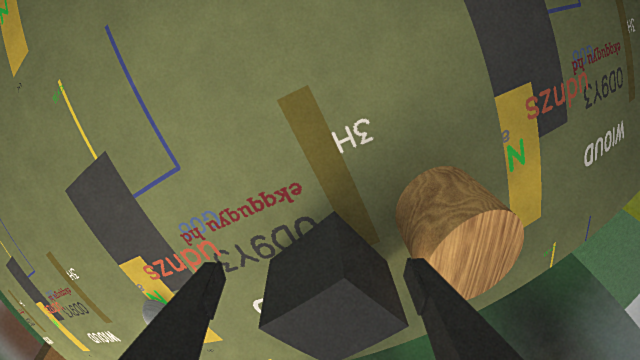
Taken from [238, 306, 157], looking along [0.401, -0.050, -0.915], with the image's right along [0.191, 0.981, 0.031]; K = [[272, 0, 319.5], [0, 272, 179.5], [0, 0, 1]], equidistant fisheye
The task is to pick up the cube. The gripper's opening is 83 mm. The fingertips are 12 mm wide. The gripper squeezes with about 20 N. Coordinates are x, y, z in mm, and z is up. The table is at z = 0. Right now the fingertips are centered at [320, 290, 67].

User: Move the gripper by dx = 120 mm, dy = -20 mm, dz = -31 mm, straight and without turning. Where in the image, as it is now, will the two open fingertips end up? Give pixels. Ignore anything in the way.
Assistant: [270, 349] and [370, 346]

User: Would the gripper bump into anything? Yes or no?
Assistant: Yes

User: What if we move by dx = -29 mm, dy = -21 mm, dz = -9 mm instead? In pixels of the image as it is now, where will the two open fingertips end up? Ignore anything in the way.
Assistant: [167, 214] and [349, 214]

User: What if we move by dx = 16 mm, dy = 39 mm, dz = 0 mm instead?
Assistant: [314, 285] and [473, 270]

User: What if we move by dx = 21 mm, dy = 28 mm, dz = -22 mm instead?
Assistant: [295, 265] and [439, 256]

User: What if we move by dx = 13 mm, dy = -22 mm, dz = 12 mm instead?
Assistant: [189, 308] and [364, 312]

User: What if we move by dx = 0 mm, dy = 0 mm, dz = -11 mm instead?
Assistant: [229, 255] and [398, 252]

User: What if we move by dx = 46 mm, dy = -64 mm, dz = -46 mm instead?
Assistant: [187, 280] and [296, 286]

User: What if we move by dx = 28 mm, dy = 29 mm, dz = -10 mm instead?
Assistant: [300, 288] and [448, 277]
